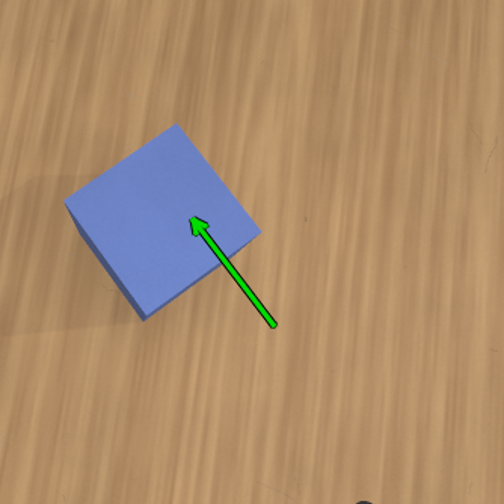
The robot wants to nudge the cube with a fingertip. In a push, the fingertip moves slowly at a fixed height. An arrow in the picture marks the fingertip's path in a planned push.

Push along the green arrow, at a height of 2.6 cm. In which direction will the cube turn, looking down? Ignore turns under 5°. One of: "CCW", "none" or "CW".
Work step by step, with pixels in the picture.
The push goes from (273, 325) to (193, 220).
In the picture, it goes mostly up.
The center of mass is at (158, 232).
The push's line passes right of the center of mass.
Pushing up, right of the center of mass, turns it counterclockwise.
Answer: CCW
